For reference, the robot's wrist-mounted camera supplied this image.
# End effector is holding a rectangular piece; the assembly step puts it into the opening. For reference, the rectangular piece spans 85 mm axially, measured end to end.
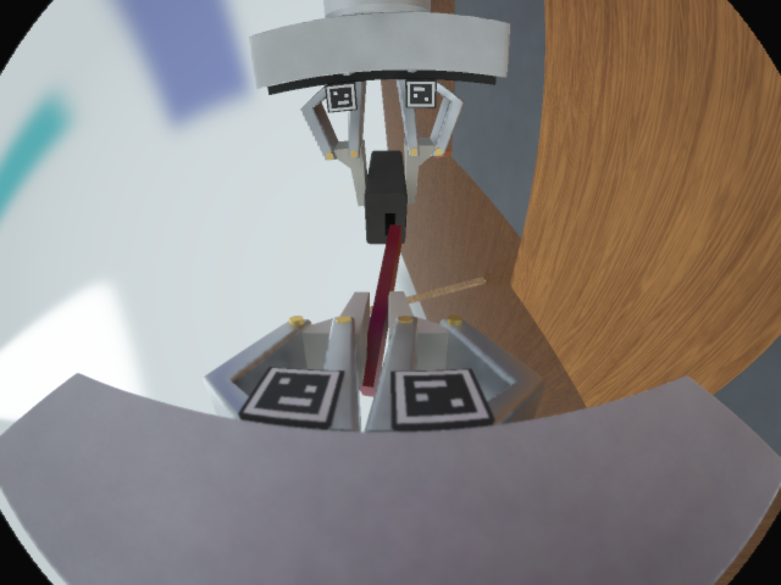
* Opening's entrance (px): (390, 224)
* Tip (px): (395, 236)
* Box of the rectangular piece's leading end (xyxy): [389, 224, 401, 247]
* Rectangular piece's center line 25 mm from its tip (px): (389, 271)
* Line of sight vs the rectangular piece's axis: 44°
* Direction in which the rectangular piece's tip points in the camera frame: [0.14, -0.82, 0.56]
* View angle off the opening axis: 34°
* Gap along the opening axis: 20.3 mm
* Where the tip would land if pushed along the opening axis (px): (395, 216)

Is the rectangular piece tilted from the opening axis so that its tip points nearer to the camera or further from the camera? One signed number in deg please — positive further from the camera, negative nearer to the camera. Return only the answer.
-8

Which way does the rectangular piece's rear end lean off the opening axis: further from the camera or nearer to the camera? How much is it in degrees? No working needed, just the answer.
8° further

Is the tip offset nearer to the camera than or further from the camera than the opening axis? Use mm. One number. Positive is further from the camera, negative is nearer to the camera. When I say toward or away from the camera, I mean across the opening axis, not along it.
-5.9

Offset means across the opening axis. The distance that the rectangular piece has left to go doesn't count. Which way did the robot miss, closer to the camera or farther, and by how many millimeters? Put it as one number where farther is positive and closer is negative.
-5.9 mm

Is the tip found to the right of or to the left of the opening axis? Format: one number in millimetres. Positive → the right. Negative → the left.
3.2

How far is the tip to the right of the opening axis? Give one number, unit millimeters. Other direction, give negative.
3.2

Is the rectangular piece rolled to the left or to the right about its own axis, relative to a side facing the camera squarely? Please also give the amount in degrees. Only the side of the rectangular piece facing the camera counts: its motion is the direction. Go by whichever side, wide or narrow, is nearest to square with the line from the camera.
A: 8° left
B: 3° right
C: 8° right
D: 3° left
A

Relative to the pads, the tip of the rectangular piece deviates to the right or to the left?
Right

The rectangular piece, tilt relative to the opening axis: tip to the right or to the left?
Right
